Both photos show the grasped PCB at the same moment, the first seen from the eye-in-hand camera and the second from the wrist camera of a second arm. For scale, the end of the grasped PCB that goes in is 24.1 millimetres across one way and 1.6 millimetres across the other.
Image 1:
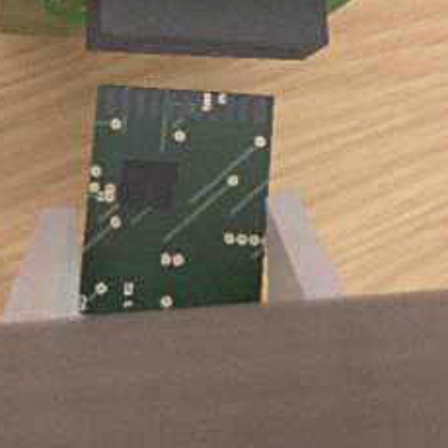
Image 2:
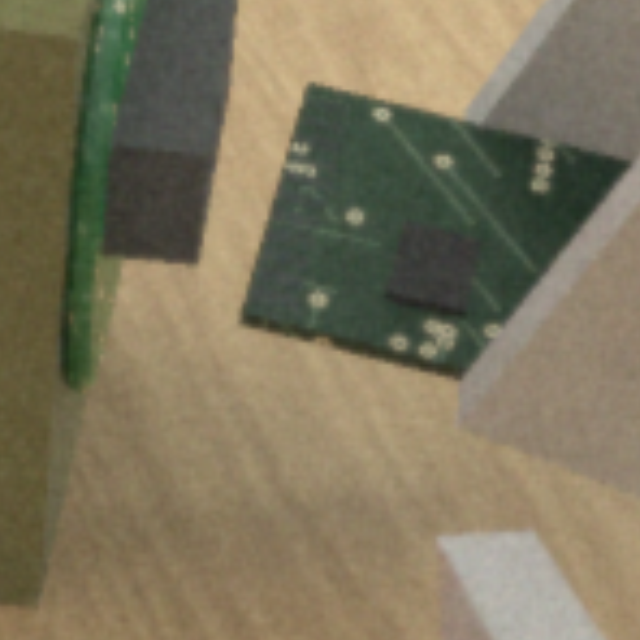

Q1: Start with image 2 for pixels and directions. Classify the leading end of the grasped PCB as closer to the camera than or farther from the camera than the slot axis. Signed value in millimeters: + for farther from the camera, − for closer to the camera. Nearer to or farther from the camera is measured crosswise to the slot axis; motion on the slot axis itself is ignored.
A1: 0.9
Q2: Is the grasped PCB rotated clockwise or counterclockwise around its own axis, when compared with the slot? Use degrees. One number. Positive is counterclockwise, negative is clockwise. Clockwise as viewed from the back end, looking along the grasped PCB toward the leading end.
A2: 22.7
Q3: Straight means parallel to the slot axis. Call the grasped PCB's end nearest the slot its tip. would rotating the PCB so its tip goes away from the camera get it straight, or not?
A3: no
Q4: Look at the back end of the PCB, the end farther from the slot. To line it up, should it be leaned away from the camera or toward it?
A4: Away
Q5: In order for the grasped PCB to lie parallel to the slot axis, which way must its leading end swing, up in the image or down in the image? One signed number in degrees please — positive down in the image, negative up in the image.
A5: 7.9
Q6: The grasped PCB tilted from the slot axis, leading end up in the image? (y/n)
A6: yes
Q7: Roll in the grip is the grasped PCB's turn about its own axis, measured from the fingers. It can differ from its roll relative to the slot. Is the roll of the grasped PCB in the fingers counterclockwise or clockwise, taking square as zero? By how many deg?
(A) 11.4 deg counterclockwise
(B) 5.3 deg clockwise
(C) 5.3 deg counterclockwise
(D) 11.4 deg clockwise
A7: C
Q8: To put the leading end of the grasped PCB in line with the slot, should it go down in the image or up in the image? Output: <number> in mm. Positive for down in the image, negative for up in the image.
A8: -5.5
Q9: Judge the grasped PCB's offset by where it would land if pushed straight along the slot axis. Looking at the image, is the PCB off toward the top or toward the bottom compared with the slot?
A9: It's off toward the bottom of the image.
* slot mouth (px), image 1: (209, 48)
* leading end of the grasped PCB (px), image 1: (186, 90)
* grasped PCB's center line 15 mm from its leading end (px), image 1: (177, 201)
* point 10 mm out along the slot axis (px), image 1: (212, 121)
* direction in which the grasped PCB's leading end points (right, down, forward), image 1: [0.07, -0.98, 0.17]
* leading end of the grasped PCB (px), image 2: (273, 199)
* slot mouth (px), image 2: (219, 120)
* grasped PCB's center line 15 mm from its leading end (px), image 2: (466, 247)
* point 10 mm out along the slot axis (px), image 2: (351, 134)
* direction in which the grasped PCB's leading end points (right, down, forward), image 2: [-0.97, -0.24, 0.06]
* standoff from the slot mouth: 4.7 mm
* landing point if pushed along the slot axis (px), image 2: (212, 192)
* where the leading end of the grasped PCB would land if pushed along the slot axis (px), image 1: (185, 57)
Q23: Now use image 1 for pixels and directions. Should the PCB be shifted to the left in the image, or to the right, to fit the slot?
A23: It should be shifted to the right.
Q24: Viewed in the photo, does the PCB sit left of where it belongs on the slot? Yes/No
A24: Yes
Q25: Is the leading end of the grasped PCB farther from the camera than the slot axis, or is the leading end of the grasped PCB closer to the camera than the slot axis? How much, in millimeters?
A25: 4.5 mm farther
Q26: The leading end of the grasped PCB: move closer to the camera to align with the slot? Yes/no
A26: yes
